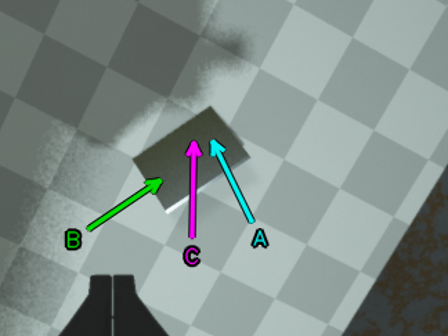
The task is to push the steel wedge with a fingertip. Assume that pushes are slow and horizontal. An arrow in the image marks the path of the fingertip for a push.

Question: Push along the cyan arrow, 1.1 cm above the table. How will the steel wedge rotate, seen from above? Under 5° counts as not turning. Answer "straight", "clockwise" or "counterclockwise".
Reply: counterclockwise
